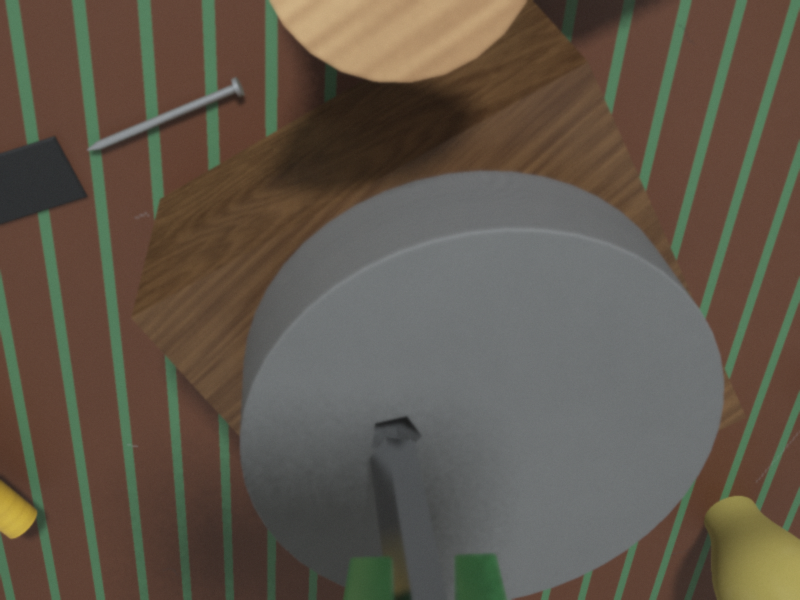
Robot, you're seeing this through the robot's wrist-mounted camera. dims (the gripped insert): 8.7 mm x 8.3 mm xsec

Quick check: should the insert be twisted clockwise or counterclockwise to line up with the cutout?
counterclockwise
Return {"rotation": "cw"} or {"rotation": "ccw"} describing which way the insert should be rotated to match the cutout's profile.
{"rotation": "ccw"}
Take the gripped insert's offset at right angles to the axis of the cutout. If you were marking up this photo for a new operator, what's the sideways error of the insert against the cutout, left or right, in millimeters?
Left, 0.6 mm
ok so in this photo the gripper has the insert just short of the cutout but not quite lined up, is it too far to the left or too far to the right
too far to the left
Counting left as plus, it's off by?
0.6 mm
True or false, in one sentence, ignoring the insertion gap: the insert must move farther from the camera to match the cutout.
False, it must not move farther from the camera.
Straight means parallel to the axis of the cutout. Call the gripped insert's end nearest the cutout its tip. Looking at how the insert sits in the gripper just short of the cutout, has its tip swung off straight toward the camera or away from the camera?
Its tip has swung 4.9° away from the camera.
